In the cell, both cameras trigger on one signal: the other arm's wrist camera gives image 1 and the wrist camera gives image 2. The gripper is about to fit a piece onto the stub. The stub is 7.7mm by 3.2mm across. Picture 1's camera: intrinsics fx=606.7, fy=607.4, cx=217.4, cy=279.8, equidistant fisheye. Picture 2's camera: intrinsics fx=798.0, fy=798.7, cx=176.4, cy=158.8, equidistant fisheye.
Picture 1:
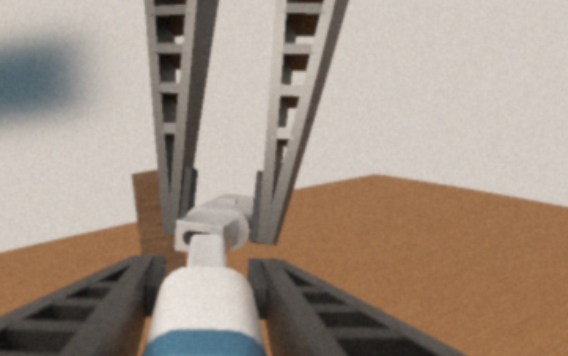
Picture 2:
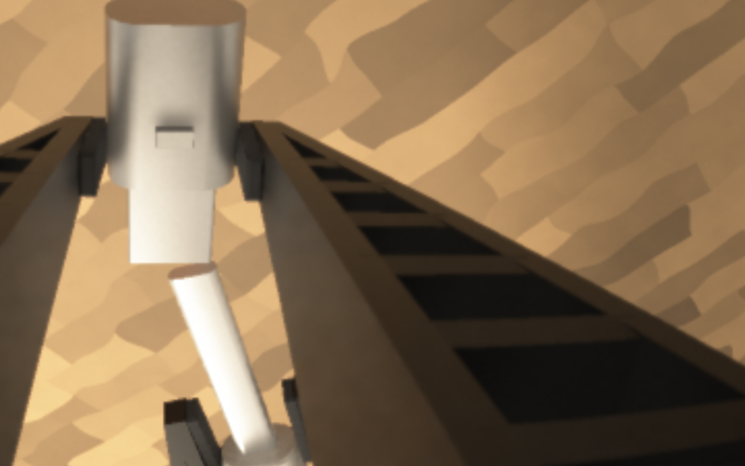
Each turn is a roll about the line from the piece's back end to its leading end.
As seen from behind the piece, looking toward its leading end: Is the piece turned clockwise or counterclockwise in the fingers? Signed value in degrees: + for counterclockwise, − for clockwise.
+3
